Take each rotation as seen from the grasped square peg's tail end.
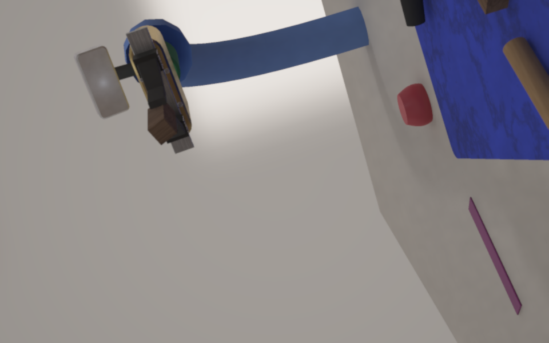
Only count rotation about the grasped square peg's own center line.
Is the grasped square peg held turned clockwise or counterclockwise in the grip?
clockwise
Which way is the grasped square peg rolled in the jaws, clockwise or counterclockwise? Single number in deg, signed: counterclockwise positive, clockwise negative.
-19
